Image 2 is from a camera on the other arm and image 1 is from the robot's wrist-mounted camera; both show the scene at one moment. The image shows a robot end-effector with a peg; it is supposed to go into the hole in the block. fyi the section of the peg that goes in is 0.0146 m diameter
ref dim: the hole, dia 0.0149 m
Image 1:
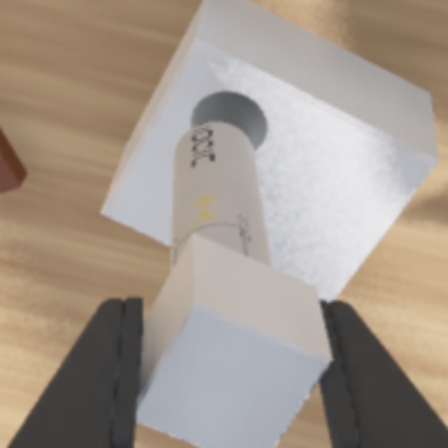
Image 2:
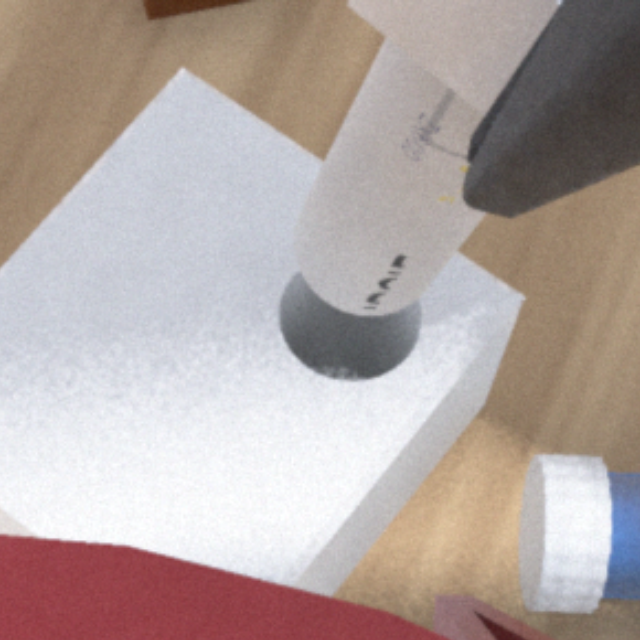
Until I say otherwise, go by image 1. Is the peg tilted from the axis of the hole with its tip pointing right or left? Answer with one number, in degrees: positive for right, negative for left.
-6
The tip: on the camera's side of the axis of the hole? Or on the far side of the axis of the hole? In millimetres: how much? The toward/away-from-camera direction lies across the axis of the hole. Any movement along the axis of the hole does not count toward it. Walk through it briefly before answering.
Image 1: tip at (214, 159), hole at (228, 125)
Image 2: tip at (367, 243), hole at (350, 315)
Let g be the gap along the axis, d the offset away from image 1's camera, and s the offset to the right in image 1
s ≈ -1.2 mm
In image 1 it looks 6.5 mm out along the axis: 0.5 g + 0.87 d + 0.01 s = 6.5
In image 2 it looks 0.3 mm across the axis (right is positive): -0.98 d - 0.19 s = 0.3
Solving: g = 13.2 mm, d = -0.1 mm
So: Camera's side, 0.1 mm
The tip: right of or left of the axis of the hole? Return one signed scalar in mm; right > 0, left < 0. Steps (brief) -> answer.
Tip at (214, 159), hole at (228, 125)
Gap along the axis ≈ 13.2 mm
Pushed straight in, it lands at (222, 123)
Its miss has a component of 6.5 px left
Scale that way ≈ 5.24 px/mm
Offset = 6.5 / 5.24 = 1.2 mm
So: -1.2
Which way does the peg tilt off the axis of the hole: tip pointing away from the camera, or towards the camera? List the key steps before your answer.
If it were straight, the peg would be seen about 32° from end-on
It's seen about 23° from end-on
Its tail end leans 32 - 23 = 9° towards the camera, so its tip points away from the camera
So: Away
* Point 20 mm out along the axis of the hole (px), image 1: (216, 181)
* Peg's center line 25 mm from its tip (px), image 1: (218, 222)
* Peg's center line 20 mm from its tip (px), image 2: (415, 166)
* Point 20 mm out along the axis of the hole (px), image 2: (368, 218)
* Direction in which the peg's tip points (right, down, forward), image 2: [-0.11, 0.15, 0.98]
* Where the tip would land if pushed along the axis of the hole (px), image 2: (355, 306)
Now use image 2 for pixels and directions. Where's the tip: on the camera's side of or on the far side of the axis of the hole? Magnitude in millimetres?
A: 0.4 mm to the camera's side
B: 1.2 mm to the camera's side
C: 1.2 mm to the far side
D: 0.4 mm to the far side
C
